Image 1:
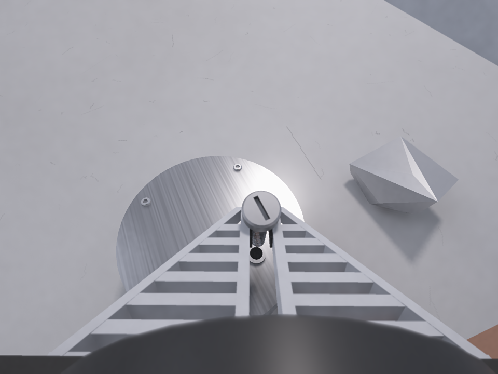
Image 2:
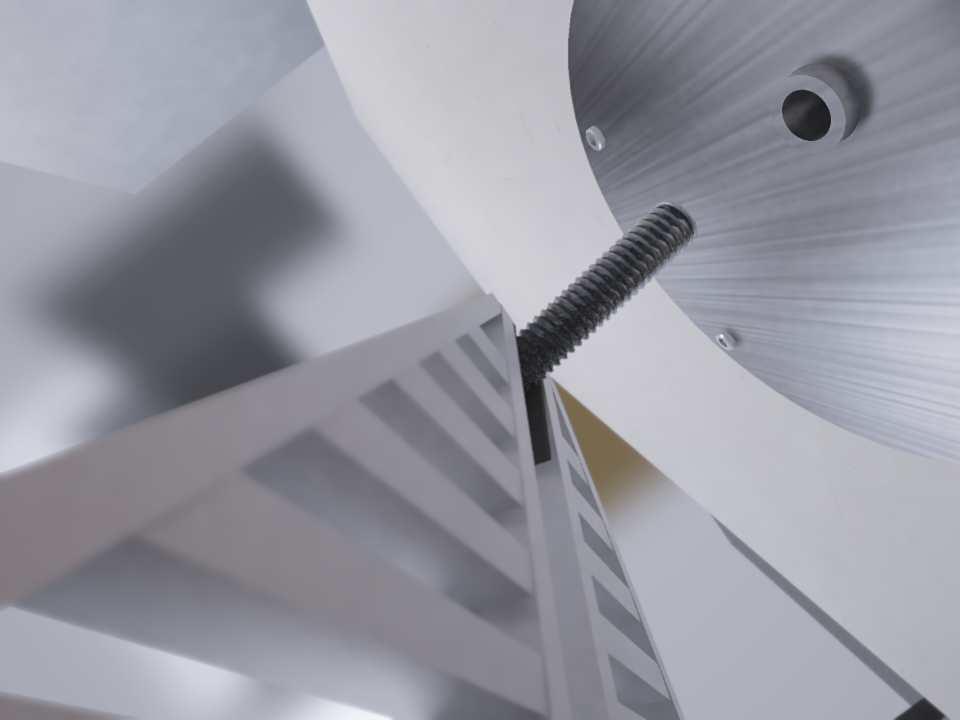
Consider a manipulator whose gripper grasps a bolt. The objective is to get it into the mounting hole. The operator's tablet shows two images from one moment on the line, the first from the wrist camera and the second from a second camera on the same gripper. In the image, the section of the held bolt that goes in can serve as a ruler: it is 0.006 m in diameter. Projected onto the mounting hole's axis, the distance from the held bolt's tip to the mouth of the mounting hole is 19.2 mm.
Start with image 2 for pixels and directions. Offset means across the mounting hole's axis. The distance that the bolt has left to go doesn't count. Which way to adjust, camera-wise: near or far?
Far.
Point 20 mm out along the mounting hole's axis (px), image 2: (664, 223)
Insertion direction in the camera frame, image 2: [0.80, -0.61, -0.02]
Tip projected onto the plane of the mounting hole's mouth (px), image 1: (256, 255)
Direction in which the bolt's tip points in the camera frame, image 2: [0.74, -0.67, 0.08]
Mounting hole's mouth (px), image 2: (805, 116)
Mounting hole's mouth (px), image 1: (256, 253)
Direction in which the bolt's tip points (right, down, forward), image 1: [0.00, 0.44, 0.90]

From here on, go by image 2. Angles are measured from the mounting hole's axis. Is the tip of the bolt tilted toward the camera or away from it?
away

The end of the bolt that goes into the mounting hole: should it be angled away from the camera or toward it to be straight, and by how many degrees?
Toward the camera, 6°
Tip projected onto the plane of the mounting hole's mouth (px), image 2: (814, 116)
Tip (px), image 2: (677, 220)
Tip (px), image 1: (257, 240)

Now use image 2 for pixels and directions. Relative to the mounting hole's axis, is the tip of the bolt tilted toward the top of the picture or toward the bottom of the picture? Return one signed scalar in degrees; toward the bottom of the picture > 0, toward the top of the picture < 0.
-5
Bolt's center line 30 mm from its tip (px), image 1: (260, 215)

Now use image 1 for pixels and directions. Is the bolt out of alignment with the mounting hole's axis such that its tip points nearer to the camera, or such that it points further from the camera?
Further
